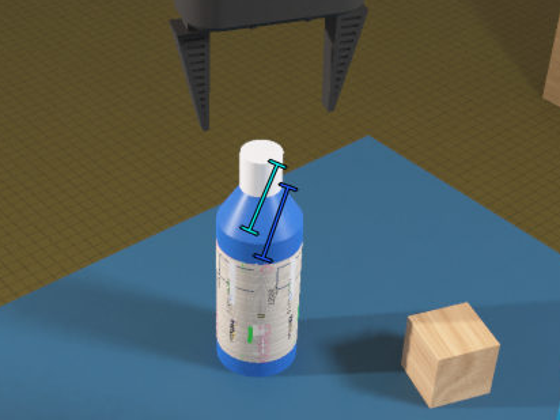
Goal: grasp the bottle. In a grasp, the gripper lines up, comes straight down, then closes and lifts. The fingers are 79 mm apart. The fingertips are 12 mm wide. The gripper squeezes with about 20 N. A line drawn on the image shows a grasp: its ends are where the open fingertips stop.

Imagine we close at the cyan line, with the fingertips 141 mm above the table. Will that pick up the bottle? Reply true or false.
true
